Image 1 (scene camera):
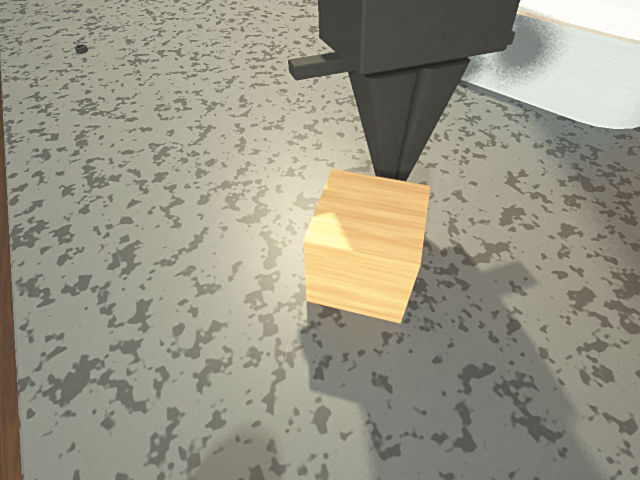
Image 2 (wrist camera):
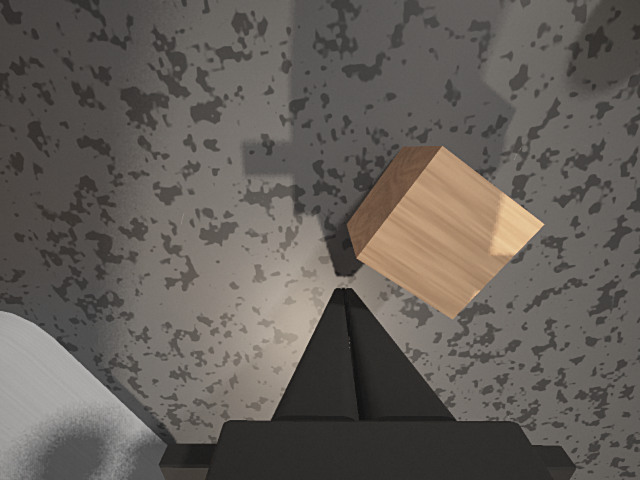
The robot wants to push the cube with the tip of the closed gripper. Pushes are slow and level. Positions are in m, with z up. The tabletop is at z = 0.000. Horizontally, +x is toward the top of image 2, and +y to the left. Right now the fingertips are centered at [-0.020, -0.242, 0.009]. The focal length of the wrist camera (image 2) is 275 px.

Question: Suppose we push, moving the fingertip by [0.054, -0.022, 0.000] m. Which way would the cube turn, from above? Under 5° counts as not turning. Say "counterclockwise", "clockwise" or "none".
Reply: clockwise
